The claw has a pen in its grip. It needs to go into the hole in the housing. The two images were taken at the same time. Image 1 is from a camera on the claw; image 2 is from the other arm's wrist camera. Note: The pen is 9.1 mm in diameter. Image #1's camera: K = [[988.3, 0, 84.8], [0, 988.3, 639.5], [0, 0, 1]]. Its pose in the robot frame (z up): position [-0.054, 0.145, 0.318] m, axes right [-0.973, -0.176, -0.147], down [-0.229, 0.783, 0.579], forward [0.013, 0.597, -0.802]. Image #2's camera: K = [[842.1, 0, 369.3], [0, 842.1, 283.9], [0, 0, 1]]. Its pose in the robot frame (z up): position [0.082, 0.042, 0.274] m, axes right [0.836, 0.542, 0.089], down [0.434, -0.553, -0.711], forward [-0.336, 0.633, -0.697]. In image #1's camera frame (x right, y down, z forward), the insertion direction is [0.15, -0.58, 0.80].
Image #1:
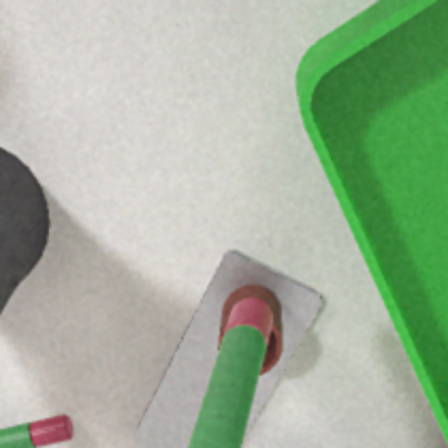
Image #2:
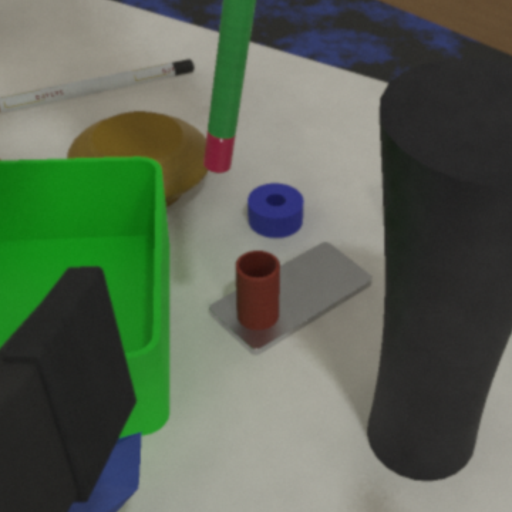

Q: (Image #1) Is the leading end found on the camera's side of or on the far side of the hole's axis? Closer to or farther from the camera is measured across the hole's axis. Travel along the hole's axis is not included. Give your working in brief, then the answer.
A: Image #1: leading end at (252, 316), hole at (250, 347)
Image #2: leading end at (216, 167), hole at (257, 264)
Let g be the gap along the axis, d the offset away from image #1's camera, and s the offset to the right in image #1
s ≈ 0.2 mm
In image #1 it looks -6.2 mm out along the axis: 0.33 g + 0.94 d = -6.2
In image #2 it looks 31.9 mm out along the axis: 0.73 g + 0.62 d + 0.29 s = 31.9
Solving: g = 70.1 mm, d = -31.2 mm
Answer: Camera's side
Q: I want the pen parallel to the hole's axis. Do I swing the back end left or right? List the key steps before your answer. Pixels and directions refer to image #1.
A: Leading end at (252, 316)
50 mm back along its center line: (217, 438)
If it were straight, that would be at (248, 408)
The difference has a component of 30.7 px left
At about 5.77 px/mm, that's 30.7 / 5.77 = 5.3 mm
Its back end leans asin(5.3 / 50) = 6° that way, so its leading end points right
Answer: Right
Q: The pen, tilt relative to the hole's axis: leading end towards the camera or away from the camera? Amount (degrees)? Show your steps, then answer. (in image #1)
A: If it were straight, the pen would be seen about 18° from end-on
It's seen about 25° from end-on
Its back end leans 25 - 18 = 7° away from the camera, so its leading end points towards the camera
Answer: Towards, 7°
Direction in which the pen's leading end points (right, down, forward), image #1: [0.24, -0.66, 0.71]
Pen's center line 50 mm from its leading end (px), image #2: (236, 23)
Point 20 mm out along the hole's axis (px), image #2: (257, 227)
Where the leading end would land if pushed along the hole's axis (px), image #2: (223, 314)
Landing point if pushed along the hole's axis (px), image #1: (255, 234)
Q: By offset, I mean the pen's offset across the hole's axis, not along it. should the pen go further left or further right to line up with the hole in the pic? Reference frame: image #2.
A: further right
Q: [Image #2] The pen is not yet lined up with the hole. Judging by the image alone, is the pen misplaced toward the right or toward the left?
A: Toward the left
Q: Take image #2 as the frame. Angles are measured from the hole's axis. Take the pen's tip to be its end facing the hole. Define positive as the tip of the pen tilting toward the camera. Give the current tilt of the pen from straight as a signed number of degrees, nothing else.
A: 3
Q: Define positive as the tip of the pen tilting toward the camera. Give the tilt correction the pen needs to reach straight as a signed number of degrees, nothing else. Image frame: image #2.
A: -3
